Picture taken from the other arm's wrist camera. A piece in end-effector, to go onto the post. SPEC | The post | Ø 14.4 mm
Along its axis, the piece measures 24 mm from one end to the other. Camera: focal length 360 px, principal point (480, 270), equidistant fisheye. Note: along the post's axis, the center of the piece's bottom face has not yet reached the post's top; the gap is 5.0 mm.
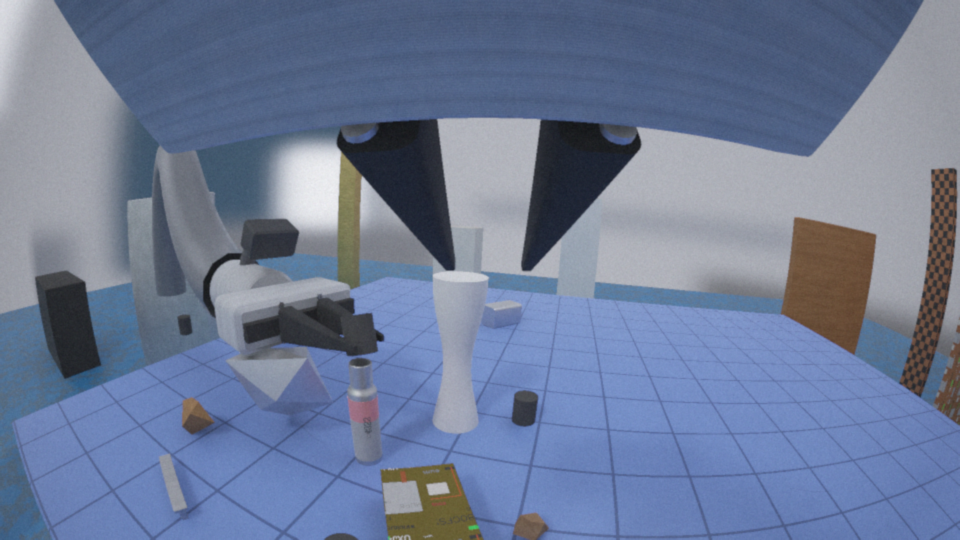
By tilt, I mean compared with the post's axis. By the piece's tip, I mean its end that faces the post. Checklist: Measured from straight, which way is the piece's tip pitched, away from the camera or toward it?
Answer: The tip is pitched 18° toward the camera.

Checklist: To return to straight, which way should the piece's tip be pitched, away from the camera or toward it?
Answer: The tip should be pitched 18° away from the camera.

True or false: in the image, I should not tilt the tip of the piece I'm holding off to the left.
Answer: False

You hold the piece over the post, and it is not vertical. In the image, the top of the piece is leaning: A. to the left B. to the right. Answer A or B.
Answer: A

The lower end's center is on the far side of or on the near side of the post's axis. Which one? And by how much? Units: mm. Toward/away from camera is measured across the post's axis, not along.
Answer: 1.5 mm to the far side

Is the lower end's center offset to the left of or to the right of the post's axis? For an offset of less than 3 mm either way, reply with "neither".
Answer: neither

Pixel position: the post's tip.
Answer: (360, 362)

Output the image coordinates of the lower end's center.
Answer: (362, 353)

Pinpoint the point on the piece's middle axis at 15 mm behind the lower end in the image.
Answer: (358, 329)

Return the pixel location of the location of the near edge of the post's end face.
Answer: (360, 367)

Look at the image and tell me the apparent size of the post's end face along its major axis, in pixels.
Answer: 24

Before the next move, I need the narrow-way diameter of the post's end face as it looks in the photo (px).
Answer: 10

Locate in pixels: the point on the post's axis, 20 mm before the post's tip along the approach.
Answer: (358, 331)

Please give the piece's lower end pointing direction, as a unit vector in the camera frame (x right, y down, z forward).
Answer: [0.16, 0.98, -0.09]

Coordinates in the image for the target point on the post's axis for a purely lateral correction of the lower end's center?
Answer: (359, 354)

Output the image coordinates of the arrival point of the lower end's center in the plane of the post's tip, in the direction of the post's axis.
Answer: (362, 361)

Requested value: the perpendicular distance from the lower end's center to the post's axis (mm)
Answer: 2.3
